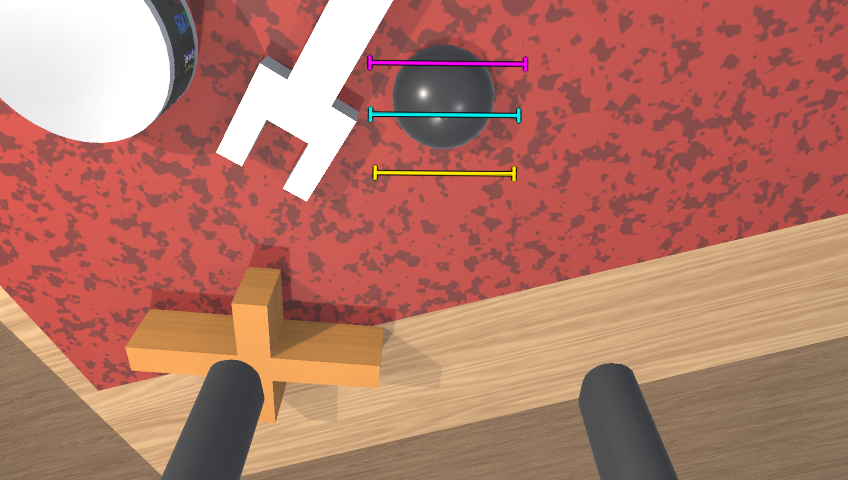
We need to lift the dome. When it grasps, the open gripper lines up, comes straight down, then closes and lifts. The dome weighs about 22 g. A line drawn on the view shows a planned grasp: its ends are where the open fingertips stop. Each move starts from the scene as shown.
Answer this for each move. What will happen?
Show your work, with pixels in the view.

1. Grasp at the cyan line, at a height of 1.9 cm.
Open fingertips: (370, 114) and (518, 115)
Way in: clear.
The fingers overlap it by 0.7 cm from their tips.
They meet a corner or a slope.
That's too steep for friction to hold.
Answer: It slips out of the fingers as they lift.

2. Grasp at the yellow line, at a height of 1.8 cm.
Open fingertips: (375, 172) and (514, 173)
Way in: clear.
Between the pads: nothing. They close 0.7 cm to the side of it.
Answer: The fingers miss it, and close on air.
